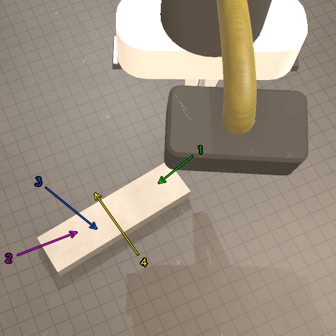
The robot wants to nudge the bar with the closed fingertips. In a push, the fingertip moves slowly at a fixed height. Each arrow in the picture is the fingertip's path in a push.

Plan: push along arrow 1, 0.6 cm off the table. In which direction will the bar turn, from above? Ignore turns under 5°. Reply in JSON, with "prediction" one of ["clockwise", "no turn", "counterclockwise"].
{"prediction": "no turn"}
